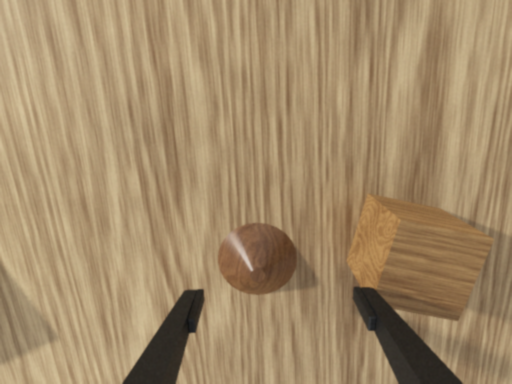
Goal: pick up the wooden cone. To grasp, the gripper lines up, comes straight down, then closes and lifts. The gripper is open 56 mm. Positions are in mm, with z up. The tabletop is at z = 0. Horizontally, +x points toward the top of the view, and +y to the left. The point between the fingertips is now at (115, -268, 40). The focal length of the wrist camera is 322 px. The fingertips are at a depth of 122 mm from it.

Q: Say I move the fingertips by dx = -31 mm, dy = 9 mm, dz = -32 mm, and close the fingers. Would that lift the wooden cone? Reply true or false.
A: false
